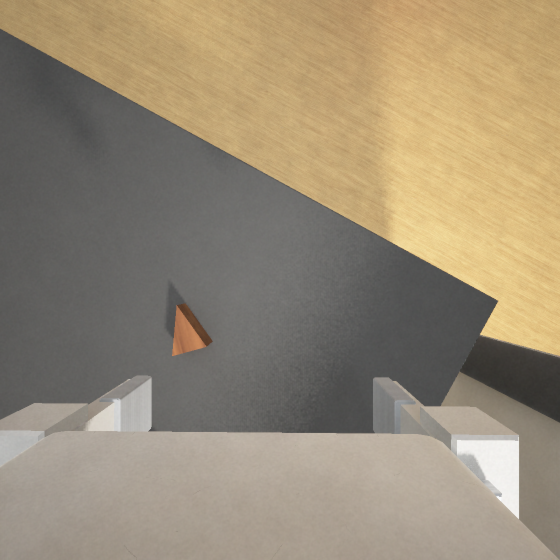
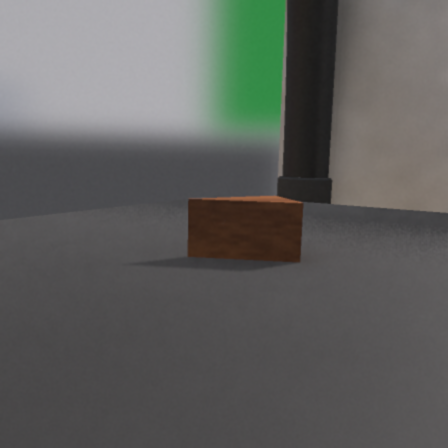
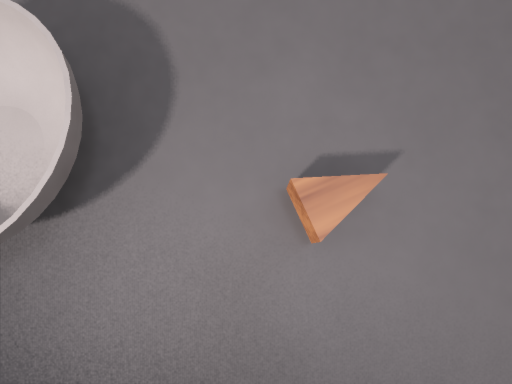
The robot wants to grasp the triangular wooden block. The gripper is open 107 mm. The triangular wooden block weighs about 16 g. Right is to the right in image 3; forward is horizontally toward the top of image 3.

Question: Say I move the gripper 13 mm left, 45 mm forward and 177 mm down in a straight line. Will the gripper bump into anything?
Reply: Yes
